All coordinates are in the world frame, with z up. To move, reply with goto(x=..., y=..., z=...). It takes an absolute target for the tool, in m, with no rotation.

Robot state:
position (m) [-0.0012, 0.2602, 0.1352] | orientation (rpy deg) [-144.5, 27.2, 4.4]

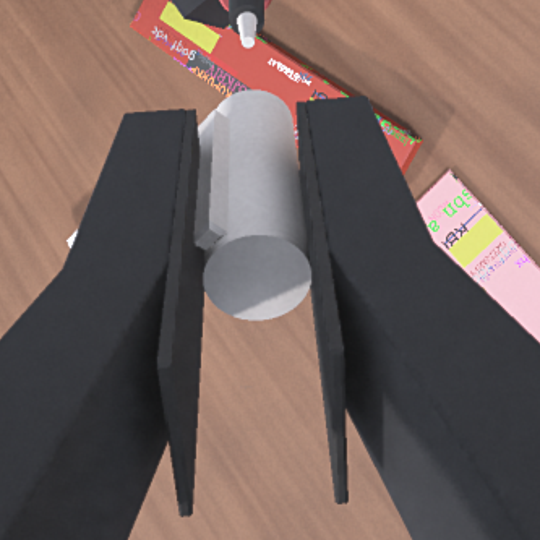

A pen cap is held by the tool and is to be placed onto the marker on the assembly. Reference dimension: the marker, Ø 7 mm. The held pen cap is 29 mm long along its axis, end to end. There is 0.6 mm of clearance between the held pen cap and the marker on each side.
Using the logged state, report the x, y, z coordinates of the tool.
[-0.0012, 0.2602, 0.1352]
